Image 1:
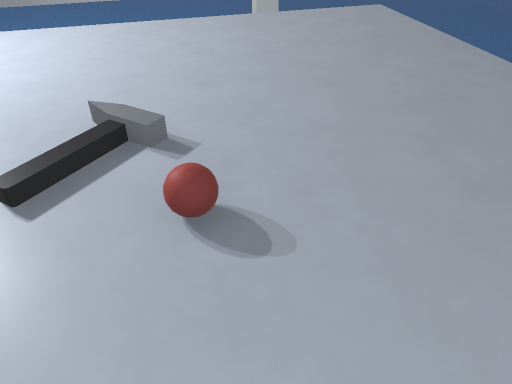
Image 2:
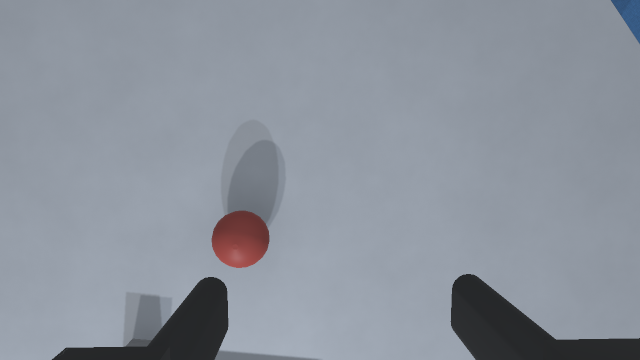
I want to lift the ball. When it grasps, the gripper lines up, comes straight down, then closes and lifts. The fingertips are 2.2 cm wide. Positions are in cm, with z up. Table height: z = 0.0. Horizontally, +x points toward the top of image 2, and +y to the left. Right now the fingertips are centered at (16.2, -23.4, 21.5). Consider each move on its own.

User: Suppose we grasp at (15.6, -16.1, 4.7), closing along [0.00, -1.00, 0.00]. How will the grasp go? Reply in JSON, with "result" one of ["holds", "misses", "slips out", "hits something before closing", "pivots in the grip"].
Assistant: {"result": "misses"}

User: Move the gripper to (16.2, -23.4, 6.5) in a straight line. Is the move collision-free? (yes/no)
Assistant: yes

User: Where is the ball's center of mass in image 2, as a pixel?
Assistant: (241, 238)

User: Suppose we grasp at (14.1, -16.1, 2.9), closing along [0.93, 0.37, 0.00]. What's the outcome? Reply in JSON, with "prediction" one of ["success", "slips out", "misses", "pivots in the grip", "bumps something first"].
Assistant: {"prediction": "success"}

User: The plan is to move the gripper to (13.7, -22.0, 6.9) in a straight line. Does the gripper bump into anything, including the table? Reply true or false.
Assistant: false
